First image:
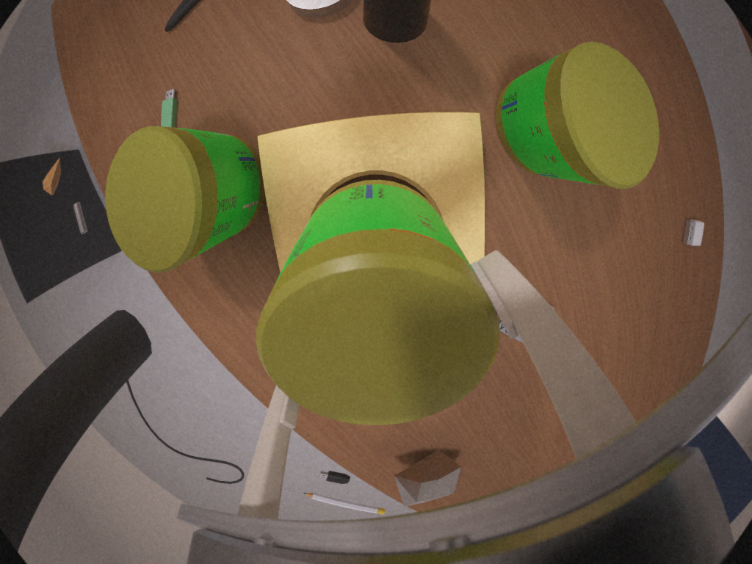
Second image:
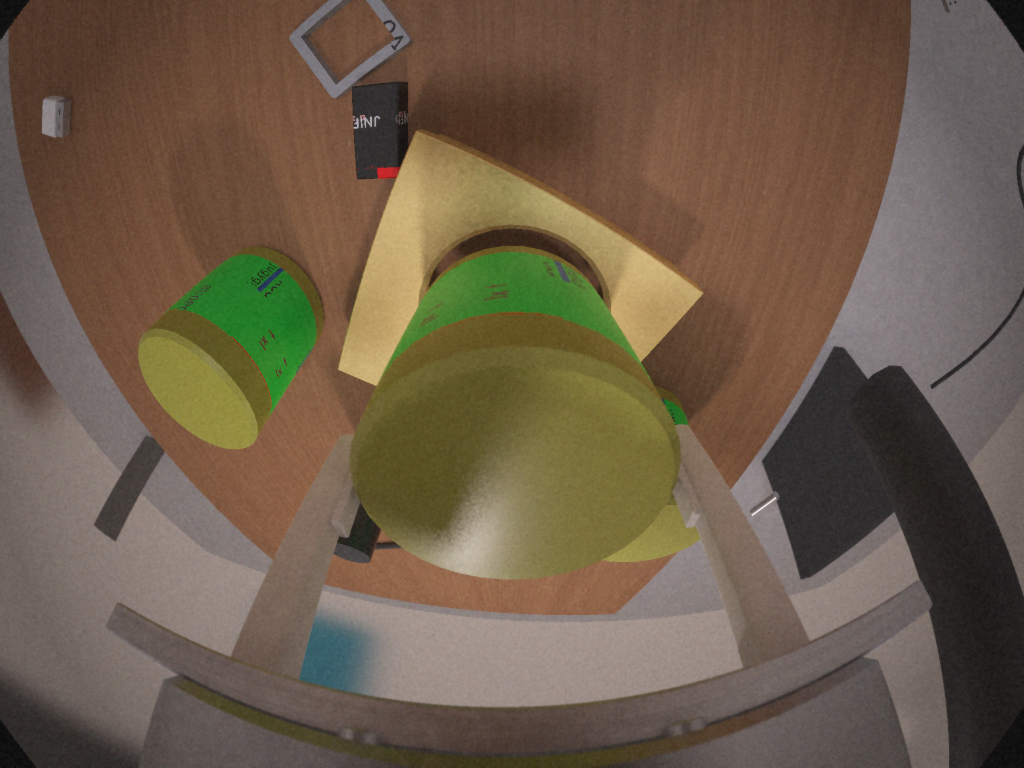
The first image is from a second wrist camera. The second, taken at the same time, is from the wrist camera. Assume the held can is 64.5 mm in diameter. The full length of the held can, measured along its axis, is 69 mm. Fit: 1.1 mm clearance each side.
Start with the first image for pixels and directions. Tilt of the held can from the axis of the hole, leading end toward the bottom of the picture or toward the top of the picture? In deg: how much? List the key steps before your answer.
Leading end at [375, 248]
50 mm back along its center line: [377, 322]
If it were straight, that would be at [372, 297]
The difference has a component of 26.2 px toward the bottom of the picture
At about 2.96 px/mm, that's 26.2 / 2.96 = 8.9 mm
Its tail end leans asin(8.9 / 50) = 10° that way, so its leading end points toward the top of the picture
So: Up, 10°
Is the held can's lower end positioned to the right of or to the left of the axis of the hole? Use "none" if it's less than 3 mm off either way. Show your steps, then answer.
Leading end at [375, 248], hole at [376, 241]
Gap along the axis ≈ 13.3 mm
Pushed straight in, it lands at [375, 241]
Its miss has a component of 0.2 px left
Scale that way ≈ 2.0 px/mm
Offset = 0.2 / 2.0 = 0.1 mm
So: none
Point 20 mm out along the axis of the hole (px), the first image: [375, 253]
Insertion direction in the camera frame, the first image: [0.02, -0.38, 0.92]
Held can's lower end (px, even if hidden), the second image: [511, 339]
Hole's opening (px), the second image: [513, 317]
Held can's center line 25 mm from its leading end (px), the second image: [512, 379]
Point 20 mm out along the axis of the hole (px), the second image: [510, 351]
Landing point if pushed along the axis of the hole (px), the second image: [513, 318]
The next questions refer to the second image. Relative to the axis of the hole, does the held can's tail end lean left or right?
Right
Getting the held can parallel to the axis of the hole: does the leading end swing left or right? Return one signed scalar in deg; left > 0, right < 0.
-3
